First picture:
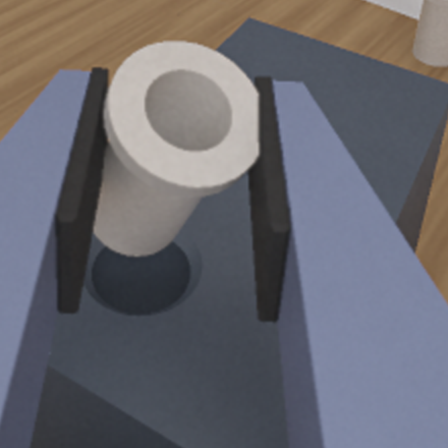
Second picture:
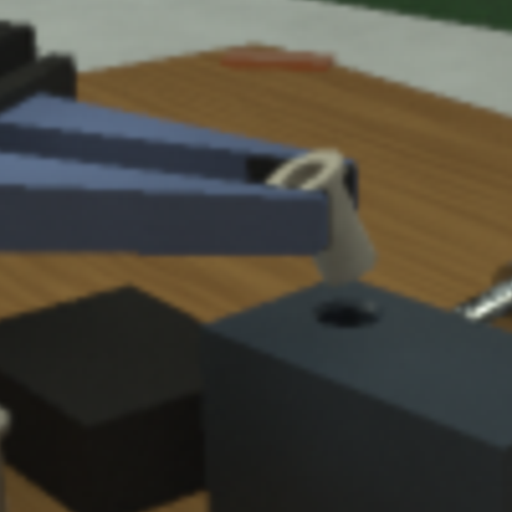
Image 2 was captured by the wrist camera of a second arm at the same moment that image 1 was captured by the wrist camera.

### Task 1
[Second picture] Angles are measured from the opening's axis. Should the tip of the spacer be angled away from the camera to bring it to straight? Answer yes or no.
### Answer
no

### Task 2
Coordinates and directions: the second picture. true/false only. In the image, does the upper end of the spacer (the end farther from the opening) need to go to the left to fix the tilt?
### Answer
false

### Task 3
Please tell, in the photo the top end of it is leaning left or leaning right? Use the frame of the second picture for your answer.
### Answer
left

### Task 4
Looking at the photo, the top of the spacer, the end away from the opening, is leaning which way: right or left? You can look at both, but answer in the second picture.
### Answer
left

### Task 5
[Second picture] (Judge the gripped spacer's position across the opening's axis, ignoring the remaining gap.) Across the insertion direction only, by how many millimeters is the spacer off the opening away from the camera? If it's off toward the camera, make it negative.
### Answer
+0.9 mm

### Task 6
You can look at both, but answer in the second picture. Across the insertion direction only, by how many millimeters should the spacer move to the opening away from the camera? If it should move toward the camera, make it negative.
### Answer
-0.9 mm

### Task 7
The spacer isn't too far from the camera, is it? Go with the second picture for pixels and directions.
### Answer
Yes, it is.
